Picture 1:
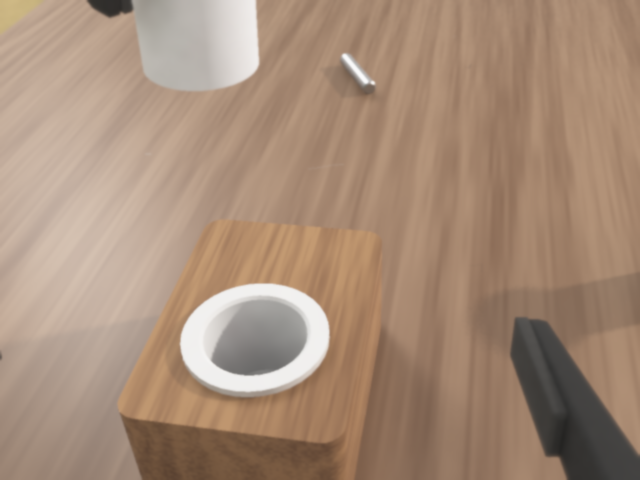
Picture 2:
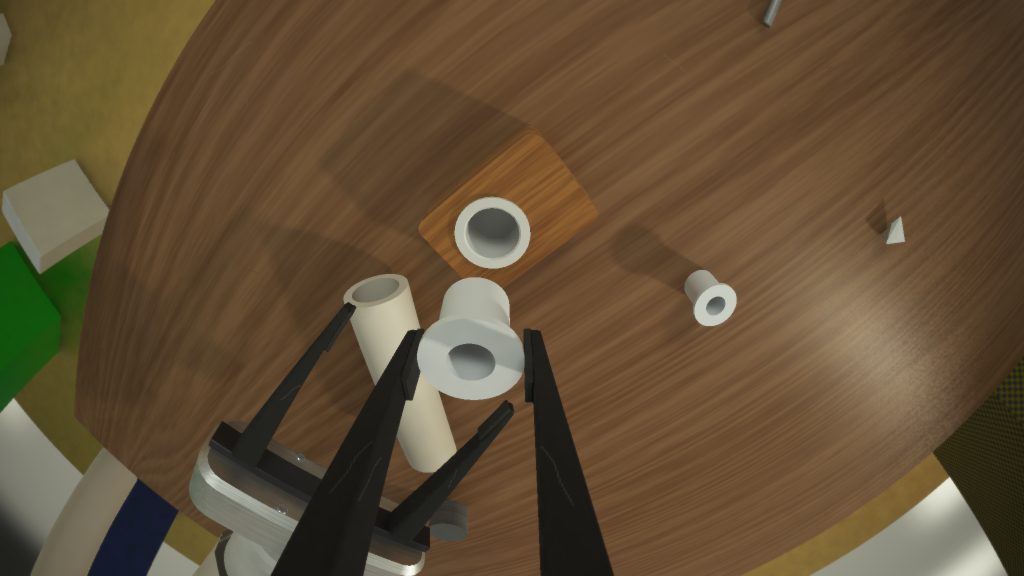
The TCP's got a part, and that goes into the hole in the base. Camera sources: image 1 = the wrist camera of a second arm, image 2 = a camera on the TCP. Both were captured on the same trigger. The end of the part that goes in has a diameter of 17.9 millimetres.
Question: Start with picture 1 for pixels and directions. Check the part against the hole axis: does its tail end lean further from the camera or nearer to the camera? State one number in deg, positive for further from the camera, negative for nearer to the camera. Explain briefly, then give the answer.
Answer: Leading end at [201, 63]
10 mm back along its center line: [194, 1]
If it were straight, that would be at [191, 0]
The difference has a component of 0.6 px nearer to the camera
At about 2.45 px/mm, that's 0.6 / 2.45 = 0.2 mm
Its tail end leans asin(0.2 / 10) = 1° that way, so its leading end points further from the camera
Answer: -1
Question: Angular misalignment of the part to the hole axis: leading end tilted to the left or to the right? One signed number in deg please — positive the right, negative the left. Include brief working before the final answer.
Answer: Leading end at [201, 63]
10 mm back along its center line: [194, 1]
If it were straight, that would be at [191, 0]
The difference has a component of 2.9 px to the right
At about 6.81 px/mm, that's 2.9 / 6.81 = 0.4 mm
Its tail end leans asin(0.4 / 10) = 2° that way, so its leading end points to the left
Answer: -2
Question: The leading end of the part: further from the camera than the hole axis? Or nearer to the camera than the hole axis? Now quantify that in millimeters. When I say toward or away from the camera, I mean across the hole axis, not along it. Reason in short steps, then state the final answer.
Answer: Picture 1: leading end at [201, 63], hole at [255, 333]
Picture 2: leading end at [476, 306], hole at [492, 234]
Let g be the gap along the axis, d the offset away from picture 1's camera, and s the offset to the right in picture 1
s ≈ -2.5 mm
In picture 1 it looks 42.8 mm out along the axis: 0.7 g + 0.71 d + 0.01 s = 42.8
In picture 2 it looks 19.6 mm out along the axis: 0.36 g - 0.87 d + 0.34 s = 19.6
Solving: g = 59.9 mm, d = 1.3 mm
Answer: 1.3 mm further
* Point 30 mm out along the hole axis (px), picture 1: [238, 216]
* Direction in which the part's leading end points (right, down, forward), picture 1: [-0.01, 0.77, 0.64]
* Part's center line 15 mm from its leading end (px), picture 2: [472, 341]
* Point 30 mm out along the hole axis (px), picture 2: [487, 266]
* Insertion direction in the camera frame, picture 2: [0.00, -0.48, 0.88]
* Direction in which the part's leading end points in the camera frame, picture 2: [-0.02, -0.52, 0.86]
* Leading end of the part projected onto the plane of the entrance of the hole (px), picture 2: [488, 228]
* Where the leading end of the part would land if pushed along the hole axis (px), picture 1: [242, 330]
